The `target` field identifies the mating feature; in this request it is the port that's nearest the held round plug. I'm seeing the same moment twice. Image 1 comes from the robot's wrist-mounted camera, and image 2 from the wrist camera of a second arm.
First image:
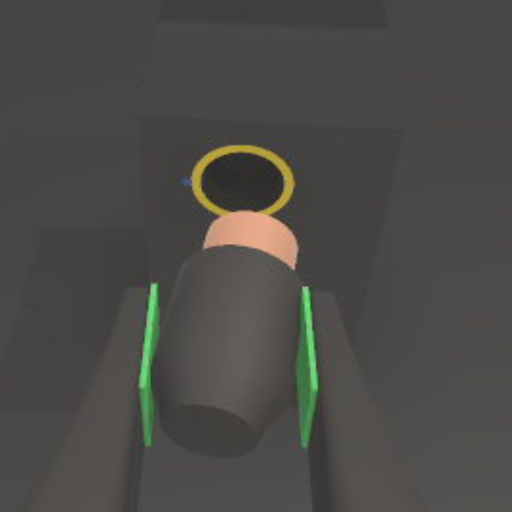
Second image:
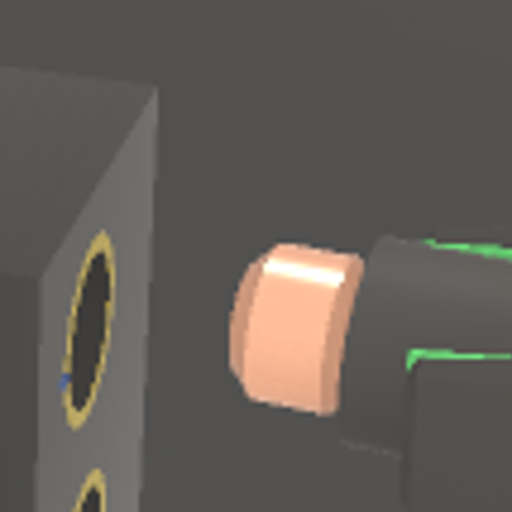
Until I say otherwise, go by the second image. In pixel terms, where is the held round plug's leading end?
[246, 316]
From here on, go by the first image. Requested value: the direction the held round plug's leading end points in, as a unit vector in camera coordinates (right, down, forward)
[0.17, -0.65, 0.74]
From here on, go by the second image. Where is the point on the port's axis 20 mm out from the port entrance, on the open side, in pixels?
[263, 355]
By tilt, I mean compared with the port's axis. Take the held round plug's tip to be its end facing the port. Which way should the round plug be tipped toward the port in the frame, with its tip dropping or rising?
dropping
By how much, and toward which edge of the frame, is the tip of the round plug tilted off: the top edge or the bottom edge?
3° toward the top edge
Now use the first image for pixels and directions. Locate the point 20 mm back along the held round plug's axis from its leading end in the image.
[235, 315]
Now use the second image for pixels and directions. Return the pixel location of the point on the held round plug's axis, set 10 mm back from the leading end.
[331, 333]
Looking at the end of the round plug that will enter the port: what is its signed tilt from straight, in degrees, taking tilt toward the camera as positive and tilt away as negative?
-7°
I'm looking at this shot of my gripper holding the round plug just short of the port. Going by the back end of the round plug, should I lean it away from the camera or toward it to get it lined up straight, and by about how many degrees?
Away from the camera, 7°
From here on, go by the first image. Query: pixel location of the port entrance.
[242, 183]
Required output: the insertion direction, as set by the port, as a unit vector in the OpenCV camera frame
[0.03, -0.67, 0.74]
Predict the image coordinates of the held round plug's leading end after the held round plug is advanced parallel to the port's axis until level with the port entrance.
[256, 174]
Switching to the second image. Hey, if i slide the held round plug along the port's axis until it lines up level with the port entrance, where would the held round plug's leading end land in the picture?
[97, 295]
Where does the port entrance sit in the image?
[89, 330]
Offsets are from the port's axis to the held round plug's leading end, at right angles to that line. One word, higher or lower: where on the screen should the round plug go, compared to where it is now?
lower
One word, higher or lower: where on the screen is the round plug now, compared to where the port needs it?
higher
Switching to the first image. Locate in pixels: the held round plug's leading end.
[254, 234]
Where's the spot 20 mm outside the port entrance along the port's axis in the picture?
[238, 253]
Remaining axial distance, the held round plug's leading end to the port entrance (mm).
17.3 mm
